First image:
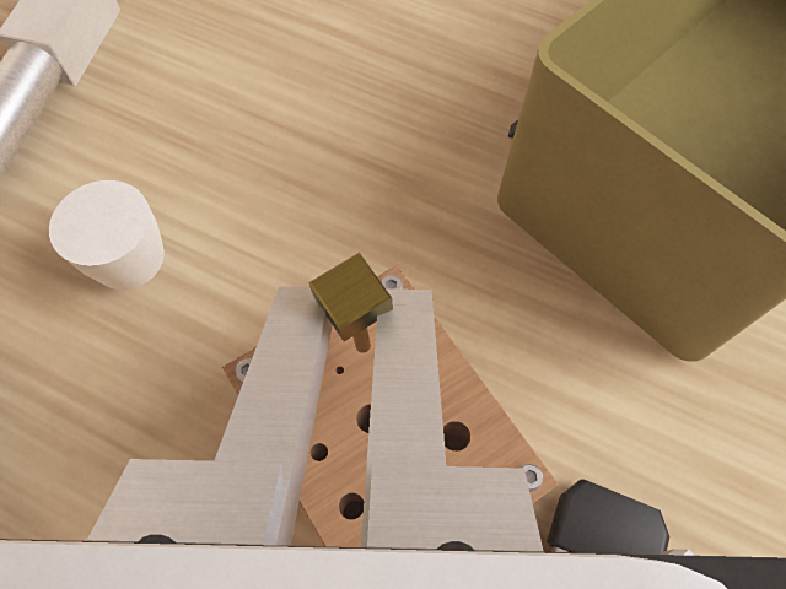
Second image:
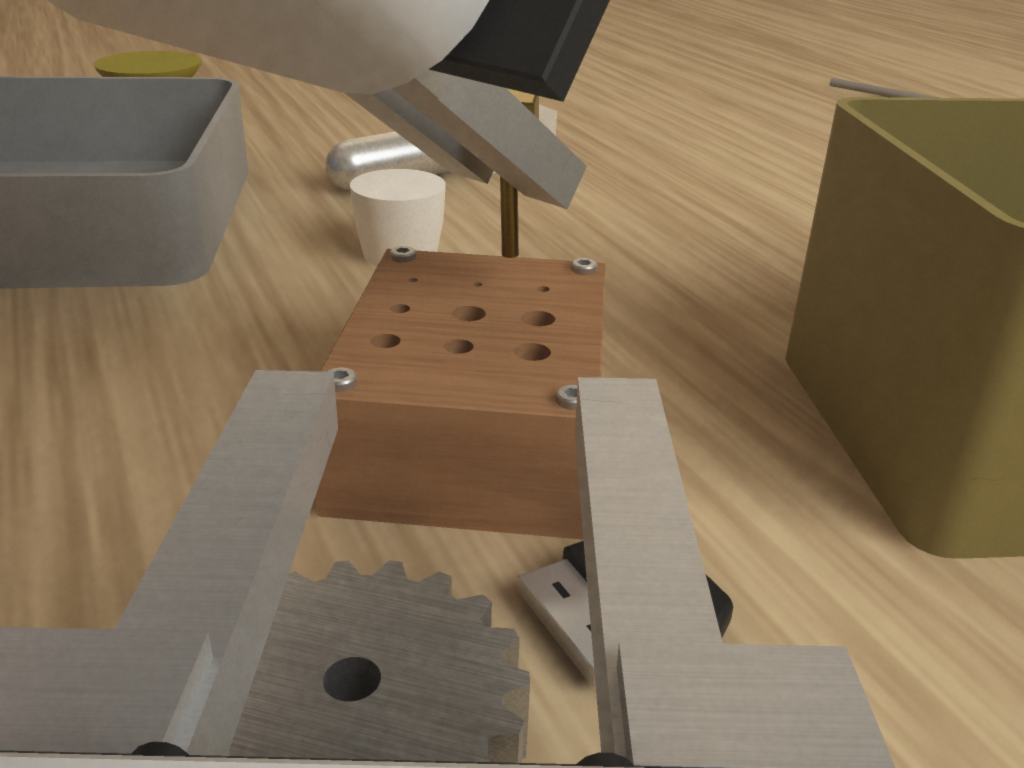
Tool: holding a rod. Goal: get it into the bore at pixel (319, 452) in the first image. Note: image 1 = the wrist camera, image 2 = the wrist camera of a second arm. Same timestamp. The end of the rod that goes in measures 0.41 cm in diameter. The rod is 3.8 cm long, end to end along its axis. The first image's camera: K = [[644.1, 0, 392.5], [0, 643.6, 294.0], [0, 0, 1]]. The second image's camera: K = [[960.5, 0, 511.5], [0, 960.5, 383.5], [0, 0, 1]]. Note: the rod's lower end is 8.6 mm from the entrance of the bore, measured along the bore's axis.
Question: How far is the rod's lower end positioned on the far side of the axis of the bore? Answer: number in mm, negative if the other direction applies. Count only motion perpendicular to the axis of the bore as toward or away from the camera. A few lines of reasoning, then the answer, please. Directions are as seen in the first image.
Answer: The first image: tip at [363, 345], bore at [319, 452]
The second image: tip at [510, 254], bore at [400, 308]
Let g be the gap along the axis, d the offset away from the first image's camera, and s the offset to the right in the first image
s ≈ 18.0 mm
In the first image it looks 18.8 mm out along the axis: 0.21 g + 0.95 d - 0.24 s = 18.8
In the second image it looks 12.3 mm out along the axis: 0.9 g + 0.38 d - 0.22 s = 12.3
Solving: g = 8.6 mm, d = 22.4 mm
Answer: 22.4
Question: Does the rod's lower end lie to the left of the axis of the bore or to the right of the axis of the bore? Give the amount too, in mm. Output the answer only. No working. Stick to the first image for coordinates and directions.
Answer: Right, 18.0 mm
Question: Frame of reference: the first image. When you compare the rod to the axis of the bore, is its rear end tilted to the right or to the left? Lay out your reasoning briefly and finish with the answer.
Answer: Tip at [363, 345]
30 mm back along its center line: [352, 303]
If it were straight, that would be at [358, 299]
The difference has a component of 5.9 px to the left
At about 4.48 px/mm, that's 5.9 / 4.48 = 1.3 mm
Its rear end leans asin(1.3 / 30) = 2° that way, so its tip points to the right
Answer: Left
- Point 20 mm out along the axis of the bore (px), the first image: [310, 435]
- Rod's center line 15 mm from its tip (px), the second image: [509, 194]
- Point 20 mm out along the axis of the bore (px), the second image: [397, 227]
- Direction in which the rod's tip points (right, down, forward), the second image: [0.02, 0.86, 0.51]
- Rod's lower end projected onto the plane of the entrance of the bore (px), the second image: [509, 286]
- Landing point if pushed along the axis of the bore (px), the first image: [364, 356]
